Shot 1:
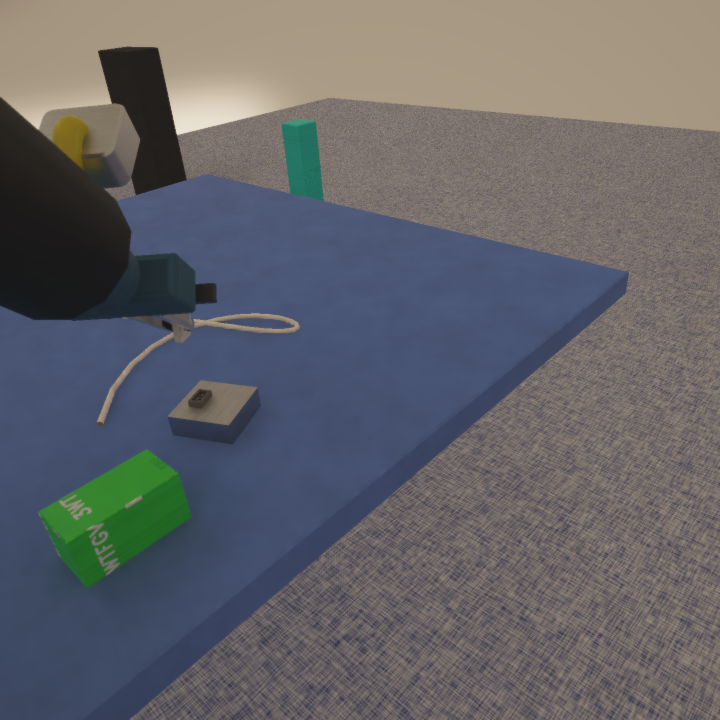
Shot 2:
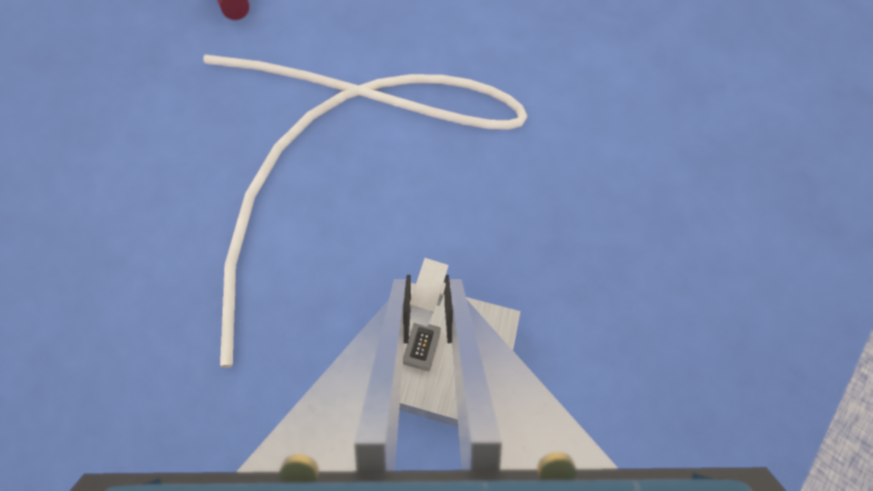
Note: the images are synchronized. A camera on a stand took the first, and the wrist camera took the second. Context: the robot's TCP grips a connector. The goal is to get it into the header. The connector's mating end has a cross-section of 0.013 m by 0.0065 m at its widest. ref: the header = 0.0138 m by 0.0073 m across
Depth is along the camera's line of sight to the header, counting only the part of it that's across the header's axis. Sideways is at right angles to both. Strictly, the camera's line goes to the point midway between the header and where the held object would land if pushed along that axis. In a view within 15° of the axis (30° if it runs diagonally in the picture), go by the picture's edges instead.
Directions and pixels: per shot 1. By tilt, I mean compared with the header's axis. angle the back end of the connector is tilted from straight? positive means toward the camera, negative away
+5°

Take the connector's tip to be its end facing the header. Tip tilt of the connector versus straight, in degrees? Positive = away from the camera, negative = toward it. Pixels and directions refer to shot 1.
+5°

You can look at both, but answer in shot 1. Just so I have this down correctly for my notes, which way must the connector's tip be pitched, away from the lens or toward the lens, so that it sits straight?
Toward

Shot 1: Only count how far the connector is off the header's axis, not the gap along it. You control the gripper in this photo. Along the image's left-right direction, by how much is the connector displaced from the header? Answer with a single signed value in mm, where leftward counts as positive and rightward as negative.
+1.4 mm

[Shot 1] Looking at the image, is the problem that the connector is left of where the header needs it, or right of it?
It's left of it.

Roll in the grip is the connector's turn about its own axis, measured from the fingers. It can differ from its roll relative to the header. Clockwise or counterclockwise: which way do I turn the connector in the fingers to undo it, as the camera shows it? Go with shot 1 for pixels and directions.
counterclockwise

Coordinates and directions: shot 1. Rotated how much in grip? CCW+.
-17°

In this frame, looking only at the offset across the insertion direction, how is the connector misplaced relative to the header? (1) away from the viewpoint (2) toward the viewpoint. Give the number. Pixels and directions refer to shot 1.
2

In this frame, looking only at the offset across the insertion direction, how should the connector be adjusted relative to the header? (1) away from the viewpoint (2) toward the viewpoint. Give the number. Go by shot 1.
1
